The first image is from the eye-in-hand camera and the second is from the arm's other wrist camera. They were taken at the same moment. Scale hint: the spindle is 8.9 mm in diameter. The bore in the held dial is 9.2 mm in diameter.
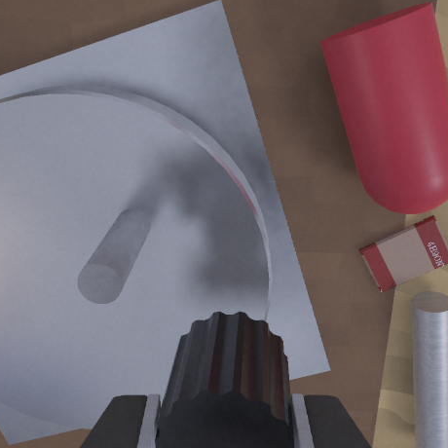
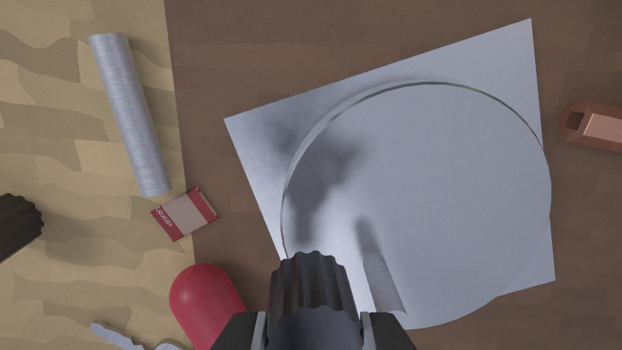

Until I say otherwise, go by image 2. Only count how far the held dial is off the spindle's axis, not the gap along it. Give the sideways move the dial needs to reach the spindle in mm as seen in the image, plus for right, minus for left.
+22 mm

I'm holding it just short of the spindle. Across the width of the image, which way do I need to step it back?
To the right.

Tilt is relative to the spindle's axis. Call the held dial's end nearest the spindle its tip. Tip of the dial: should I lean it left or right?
Right.

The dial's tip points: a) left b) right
a

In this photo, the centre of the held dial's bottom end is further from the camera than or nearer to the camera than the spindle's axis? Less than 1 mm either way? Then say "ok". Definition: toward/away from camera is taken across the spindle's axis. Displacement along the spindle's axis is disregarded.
Nearer

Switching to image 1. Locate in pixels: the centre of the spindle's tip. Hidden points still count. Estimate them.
(99, 284)

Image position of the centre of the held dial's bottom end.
(231, 358)

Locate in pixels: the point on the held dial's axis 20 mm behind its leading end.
(224, 437)

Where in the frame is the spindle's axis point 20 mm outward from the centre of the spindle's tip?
(63, 347)

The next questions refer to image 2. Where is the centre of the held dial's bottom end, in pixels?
(309, 284)

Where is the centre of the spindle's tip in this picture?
(394, 322)

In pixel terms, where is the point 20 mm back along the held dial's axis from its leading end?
(314, 340)

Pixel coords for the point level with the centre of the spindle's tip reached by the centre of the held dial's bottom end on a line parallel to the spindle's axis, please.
(309, 281)

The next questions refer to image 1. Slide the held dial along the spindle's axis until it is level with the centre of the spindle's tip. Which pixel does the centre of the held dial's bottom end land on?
(231, 353)
